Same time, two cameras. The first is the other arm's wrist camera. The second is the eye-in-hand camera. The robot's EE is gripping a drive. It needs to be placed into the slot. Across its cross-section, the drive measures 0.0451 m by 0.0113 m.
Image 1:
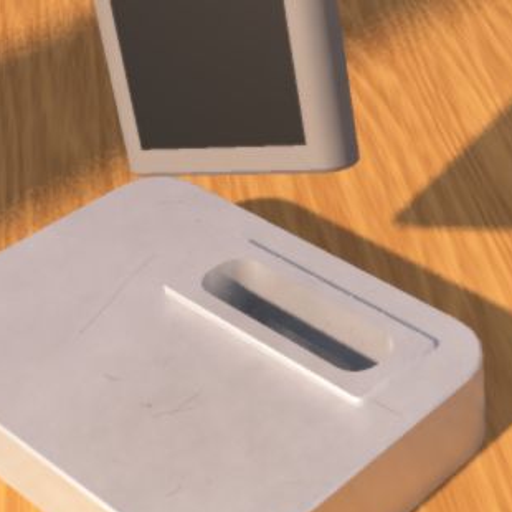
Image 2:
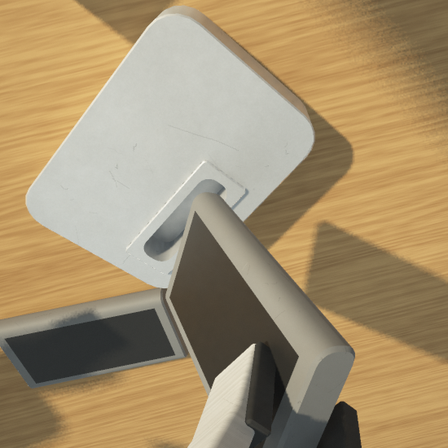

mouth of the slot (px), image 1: [294, 311]
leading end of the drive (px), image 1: [243, 169]
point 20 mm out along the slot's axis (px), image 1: [278, 226]
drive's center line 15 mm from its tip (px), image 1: [228, 84]
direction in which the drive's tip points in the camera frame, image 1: [0.09, 0.91, 0.39]
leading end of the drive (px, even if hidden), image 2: [193, 249]
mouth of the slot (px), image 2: [184, 222]
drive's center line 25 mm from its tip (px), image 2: [216, 287]
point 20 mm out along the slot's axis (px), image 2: [179, 250]
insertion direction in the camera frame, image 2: [-0.11, -0.51, 0.85]
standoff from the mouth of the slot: 28.2 mm
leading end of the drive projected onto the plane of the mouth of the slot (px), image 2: [199, 209]
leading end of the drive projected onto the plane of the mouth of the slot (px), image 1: [268, 292]

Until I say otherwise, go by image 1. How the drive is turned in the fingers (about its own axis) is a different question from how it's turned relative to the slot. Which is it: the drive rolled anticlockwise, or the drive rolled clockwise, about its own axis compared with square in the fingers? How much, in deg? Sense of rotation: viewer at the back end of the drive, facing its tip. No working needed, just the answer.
25 degrees anticlockwise

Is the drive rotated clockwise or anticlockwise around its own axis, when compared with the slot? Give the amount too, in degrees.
20 degrees anticlockwise

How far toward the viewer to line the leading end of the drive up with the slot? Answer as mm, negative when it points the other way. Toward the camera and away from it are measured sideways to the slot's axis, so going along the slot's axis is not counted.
+7.5

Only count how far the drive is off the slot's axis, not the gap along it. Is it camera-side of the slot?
No.

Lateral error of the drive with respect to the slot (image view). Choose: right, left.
Left

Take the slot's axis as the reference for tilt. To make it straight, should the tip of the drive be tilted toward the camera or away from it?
The tip should be tilted 22° away from the camera.

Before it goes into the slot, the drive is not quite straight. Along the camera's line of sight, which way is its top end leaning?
Away from the camera
